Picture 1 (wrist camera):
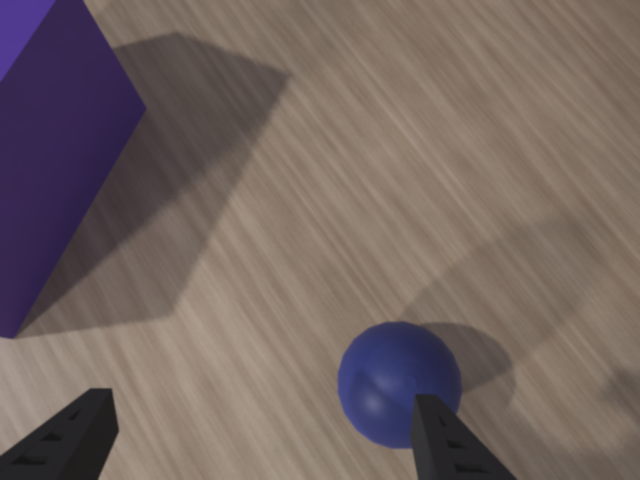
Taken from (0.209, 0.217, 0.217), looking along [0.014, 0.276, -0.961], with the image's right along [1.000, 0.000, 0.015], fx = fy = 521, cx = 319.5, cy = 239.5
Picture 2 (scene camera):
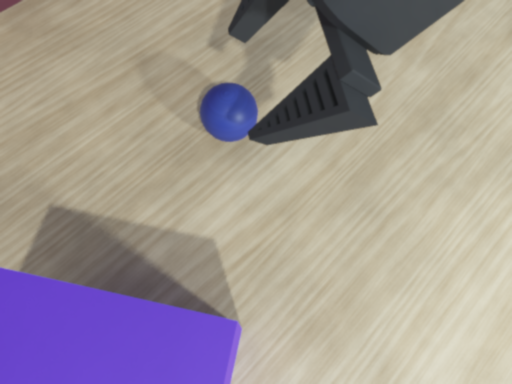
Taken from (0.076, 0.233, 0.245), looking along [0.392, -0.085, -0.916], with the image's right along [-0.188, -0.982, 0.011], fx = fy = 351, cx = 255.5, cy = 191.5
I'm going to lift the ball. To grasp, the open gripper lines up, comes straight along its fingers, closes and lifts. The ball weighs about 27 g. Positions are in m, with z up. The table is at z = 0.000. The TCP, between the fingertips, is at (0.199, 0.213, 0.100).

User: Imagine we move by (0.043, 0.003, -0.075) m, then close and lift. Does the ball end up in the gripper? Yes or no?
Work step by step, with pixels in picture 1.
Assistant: Open fingertips: (315, 393) and (493, 396)
Their height above the table: 0.026 m
Way in: clear.
The fingers overlap it by 0.017 m from their tips.
Width at the pads: 0.042 m
Once gripped, the pads press on it about 15° from head-on.
Weight: about 27 g
Center of mass: (398, 383)
The pads can hold that.
Answer: Yes

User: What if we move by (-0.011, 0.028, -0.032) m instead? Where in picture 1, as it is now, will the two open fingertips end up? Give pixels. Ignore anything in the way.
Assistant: (129, 301) and (349, 306)

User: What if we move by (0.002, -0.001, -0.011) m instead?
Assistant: (140, 412) and (412, 417)

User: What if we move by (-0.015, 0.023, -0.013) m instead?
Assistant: (85, 312) and (339, 317)

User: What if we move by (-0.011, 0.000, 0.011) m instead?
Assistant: (37, 412) and (367, 418)

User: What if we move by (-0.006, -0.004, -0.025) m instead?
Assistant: (124, 423) and (370, 428)

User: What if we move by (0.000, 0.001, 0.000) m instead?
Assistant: (116, 406) and (412, 412)
